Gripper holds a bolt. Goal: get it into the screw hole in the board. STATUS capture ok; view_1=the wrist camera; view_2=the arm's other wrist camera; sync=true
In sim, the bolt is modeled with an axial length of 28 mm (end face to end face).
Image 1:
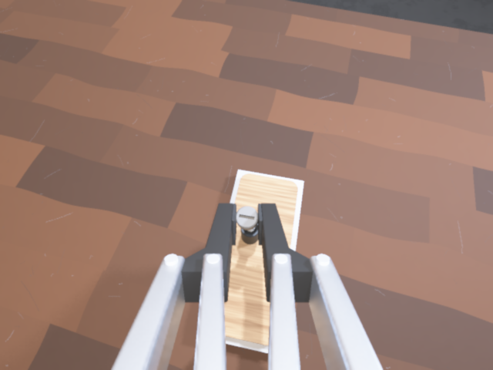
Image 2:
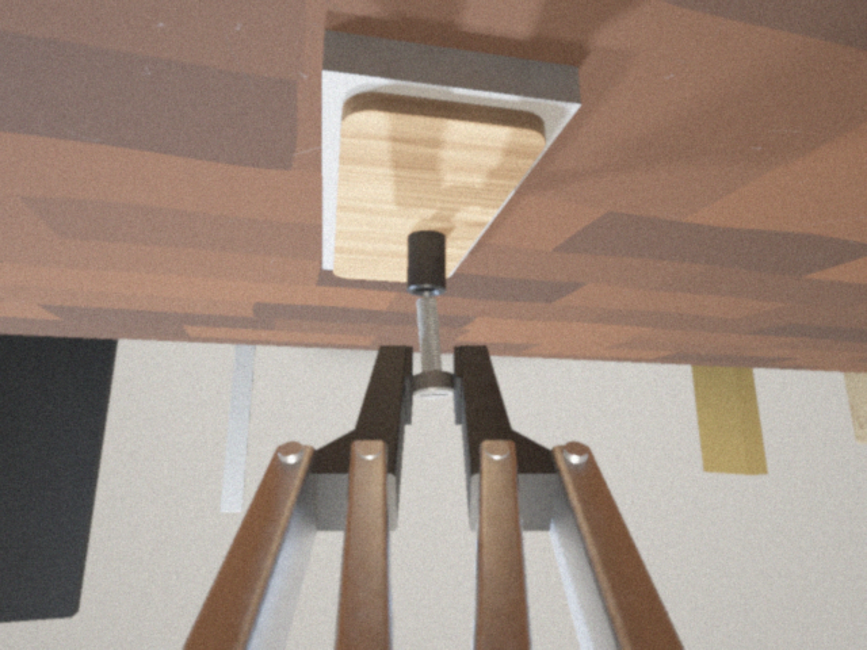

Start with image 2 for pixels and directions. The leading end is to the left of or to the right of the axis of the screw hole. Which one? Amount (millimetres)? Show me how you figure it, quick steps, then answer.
Leading end at (426,300), screw hole at (426,291)
Gap along the axis ≈ 2.7 mm
Pushed straight in, it lands at (426,291)
Its miss has a component of 0.0 px to the right
Scale that way ≈ 3.43 px/mm
Offset = 0.0 / 3.43 = 0.0 mm
=> 0.0 mm
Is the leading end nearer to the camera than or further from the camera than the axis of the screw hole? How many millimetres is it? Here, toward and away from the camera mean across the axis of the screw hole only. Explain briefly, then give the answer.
Image 2: leading end at (426,300), screw hole at (426,291)
Image 1: leading end at (250,226), screw hole at (250,227)
Let g be the gap along the axis, d the offset away from image 2's camera, and s the offset to the right in image 2
s ≈ 0.0 mm
In image 2 it looks 2.5 mm out along the axis: 0.96 g + 0.28 d = 2.5
In image 1 it looks 0.4 mm out along the axis: 0.31 g + 0.95 d - 0.02 s = 0.4
Solving: g = 2.7 mm, d = -0.5 mm
=> nearer, 0.5 mm
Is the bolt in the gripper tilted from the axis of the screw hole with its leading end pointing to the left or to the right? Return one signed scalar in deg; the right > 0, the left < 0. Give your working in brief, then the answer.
Leading end at (426,300)
20 mm back along its center line: (431,366)
If it were straight, that would be at (426,369)
The difference has a component of 5.4 px to the right
At about 3.59 px/mm, that's 5.4 / 3.59 = 1.5 mm
Its rear end leans asin(1.5 / 20) = 4° that way, so its leading end points to the left
=> -4
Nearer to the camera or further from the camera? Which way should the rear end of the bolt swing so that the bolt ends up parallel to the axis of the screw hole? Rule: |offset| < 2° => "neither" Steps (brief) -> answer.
If it were straight, the bolt would be seen about 75° from end-on
It's seen about 67° from end-on
Its rear end leans 75 - 67 = 8° nearer to the camera, so its leading end points further from the camera
=> further
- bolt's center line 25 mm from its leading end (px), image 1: (247,218)
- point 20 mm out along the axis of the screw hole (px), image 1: (250,215)
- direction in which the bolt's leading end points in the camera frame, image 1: [0.08, 0.32, 0.95]
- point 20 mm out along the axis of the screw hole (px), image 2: (426,359)
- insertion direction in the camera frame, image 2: [0.00, -0.97, 0.24]
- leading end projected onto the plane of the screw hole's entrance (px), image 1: (250,228)
